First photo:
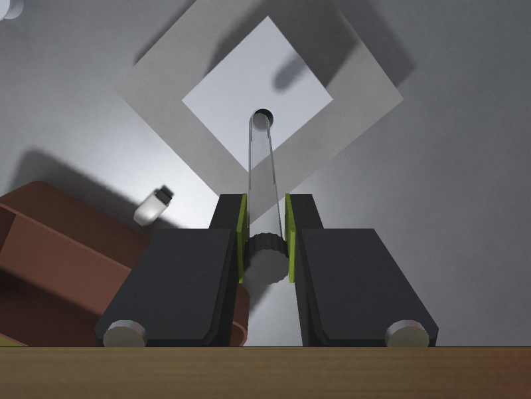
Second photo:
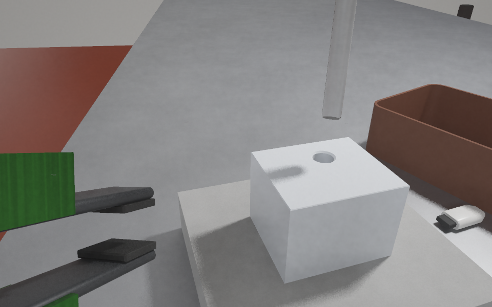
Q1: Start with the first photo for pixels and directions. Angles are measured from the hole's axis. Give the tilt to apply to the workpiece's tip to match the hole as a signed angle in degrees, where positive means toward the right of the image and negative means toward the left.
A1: +2.1°
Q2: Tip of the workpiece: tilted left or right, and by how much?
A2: Left by 2.1°
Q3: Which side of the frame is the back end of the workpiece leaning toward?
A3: Right
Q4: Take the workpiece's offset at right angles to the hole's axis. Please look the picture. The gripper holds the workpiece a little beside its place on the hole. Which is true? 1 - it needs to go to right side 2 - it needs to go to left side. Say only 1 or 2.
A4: 1
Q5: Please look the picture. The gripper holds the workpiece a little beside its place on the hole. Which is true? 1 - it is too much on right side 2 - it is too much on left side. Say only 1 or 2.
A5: 2
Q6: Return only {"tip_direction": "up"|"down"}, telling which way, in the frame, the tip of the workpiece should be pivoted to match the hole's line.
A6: {"tip_direction": "down"}
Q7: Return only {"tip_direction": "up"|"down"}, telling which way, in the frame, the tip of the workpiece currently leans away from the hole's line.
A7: {"tip_direction": "up"}
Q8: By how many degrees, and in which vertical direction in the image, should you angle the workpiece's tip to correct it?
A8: 13.1° down
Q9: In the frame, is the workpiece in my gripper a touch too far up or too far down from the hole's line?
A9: up
